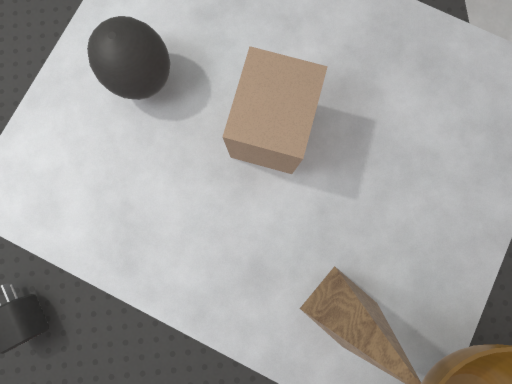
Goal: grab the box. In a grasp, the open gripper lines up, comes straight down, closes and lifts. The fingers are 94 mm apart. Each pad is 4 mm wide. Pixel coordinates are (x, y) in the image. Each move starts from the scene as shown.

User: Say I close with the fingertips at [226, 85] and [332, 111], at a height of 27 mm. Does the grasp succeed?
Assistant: Yes

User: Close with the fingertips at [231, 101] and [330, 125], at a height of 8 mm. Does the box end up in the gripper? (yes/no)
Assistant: yes

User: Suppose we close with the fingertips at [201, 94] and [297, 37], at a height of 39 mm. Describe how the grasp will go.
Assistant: A finger catches its edge, and pushes it aside.

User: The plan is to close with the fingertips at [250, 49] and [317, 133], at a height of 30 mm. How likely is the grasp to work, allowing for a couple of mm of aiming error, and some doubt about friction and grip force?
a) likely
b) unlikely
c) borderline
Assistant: b

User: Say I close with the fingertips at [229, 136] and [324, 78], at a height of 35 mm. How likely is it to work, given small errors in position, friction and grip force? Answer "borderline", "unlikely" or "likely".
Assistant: unlikely

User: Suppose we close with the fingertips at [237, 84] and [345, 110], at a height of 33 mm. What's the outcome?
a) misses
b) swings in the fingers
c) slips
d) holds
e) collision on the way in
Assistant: d

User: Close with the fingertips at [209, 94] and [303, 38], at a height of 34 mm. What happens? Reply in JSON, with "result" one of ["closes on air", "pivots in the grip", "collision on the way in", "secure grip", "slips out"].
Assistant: {"result": "slips out"}

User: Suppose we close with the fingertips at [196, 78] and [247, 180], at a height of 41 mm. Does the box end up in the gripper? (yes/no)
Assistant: no

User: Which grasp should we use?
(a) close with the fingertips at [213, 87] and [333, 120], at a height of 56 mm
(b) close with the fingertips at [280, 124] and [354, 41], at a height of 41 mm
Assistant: (a)

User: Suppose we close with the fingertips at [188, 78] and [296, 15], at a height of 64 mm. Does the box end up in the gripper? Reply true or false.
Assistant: false
